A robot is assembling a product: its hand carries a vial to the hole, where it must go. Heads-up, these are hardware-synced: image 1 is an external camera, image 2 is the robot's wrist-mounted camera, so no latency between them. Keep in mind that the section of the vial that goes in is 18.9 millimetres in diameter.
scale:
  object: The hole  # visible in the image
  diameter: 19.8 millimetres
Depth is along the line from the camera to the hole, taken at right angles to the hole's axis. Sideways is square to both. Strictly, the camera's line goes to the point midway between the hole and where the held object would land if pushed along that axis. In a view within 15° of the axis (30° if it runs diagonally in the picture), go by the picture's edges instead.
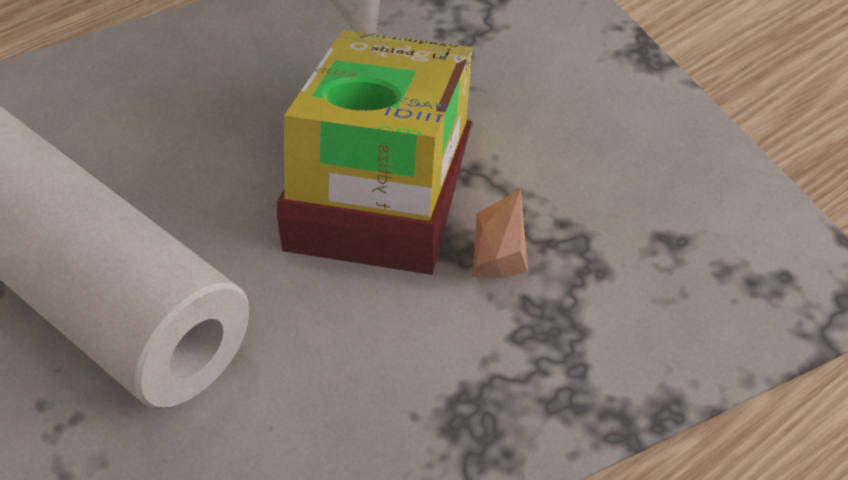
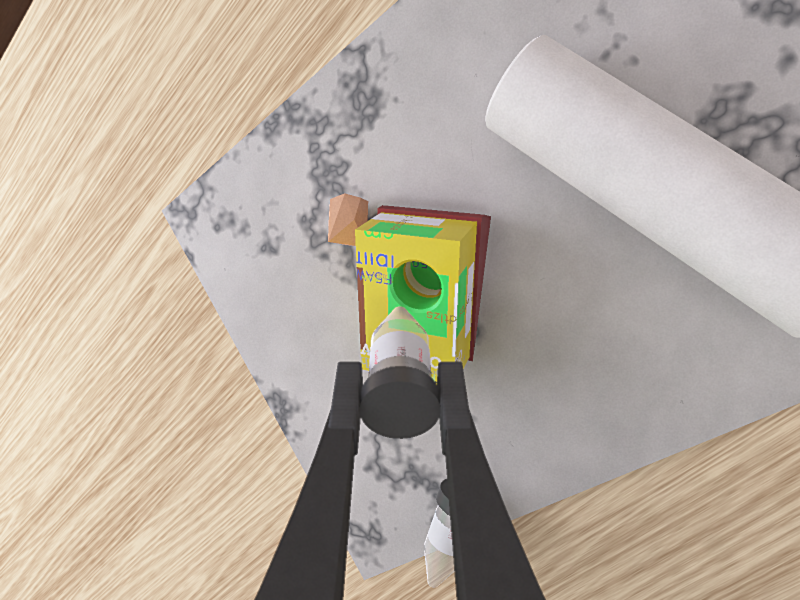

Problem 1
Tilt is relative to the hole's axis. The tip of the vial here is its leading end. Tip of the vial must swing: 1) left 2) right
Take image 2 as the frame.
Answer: 2
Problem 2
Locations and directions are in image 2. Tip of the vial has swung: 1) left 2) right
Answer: 1
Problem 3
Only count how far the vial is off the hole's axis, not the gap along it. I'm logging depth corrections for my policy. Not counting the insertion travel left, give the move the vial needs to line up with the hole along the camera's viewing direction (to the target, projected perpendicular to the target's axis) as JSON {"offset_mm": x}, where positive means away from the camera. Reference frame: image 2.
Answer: {"offset_mm": -2.9}
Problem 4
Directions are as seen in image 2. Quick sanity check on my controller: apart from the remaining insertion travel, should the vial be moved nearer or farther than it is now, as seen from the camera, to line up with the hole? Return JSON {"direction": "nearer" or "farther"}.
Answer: {"direction": "nearer"}
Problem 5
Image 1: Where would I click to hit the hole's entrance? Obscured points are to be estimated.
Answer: (361, 93)
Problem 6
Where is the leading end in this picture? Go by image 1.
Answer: (367, 35)
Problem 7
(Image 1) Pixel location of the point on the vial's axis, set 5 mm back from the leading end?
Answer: (362, 17)
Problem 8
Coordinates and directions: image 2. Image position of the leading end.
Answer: (400, 311)
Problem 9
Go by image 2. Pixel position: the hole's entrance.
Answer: (415, 286)
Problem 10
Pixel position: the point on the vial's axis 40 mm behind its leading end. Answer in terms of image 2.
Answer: (400, 391)
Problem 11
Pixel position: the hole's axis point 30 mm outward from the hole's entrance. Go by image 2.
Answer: (385, 321)
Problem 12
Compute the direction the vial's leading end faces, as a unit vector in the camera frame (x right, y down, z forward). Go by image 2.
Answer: [0.00, -0.56, 0.83]
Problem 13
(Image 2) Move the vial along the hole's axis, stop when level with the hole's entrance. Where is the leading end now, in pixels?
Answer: (414, 294)
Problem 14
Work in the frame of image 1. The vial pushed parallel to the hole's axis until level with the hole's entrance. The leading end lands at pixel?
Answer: (365, 88)
